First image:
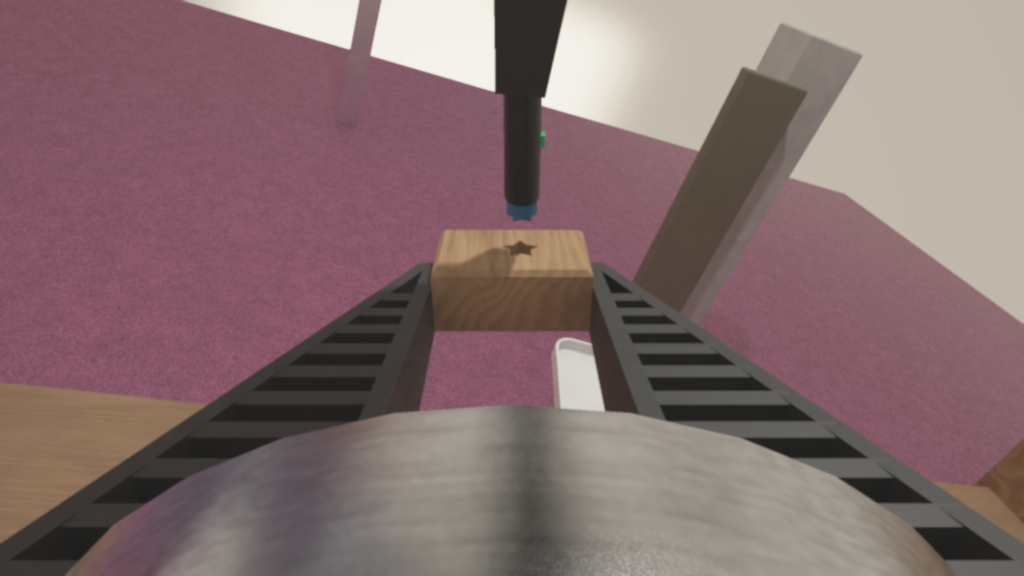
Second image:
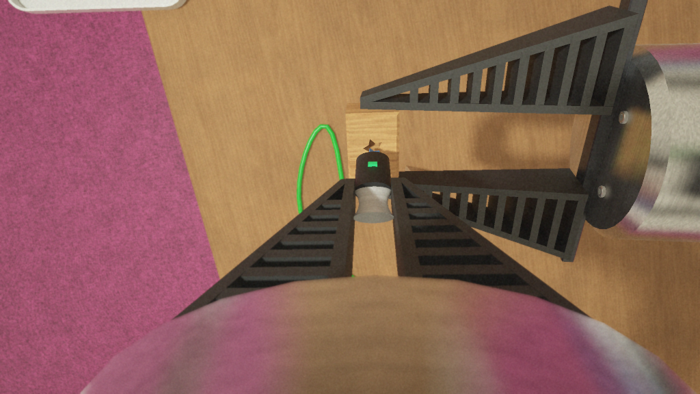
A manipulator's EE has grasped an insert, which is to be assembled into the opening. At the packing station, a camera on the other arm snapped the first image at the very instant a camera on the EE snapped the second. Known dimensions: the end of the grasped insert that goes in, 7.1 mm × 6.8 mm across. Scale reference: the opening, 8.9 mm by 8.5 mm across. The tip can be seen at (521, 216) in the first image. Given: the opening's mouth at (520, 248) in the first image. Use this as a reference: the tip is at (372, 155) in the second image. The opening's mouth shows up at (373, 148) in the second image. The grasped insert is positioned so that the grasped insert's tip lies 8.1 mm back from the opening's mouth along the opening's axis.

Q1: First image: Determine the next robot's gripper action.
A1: It's lined up and straight, so push it straight in.
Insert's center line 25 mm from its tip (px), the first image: (522, 108)
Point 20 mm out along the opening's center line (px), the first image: (520, 168)
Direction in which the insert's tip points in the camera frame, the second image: [0.04, -0.50, 0.86]
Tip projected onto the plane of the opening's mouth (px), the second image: (372, 147)
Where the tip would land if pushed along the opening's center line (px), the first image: (521, 247)
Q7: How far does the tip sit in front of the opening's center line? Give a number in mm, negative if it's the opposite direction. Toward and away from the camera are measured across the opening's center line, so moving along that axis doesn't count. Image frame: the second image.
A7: 0
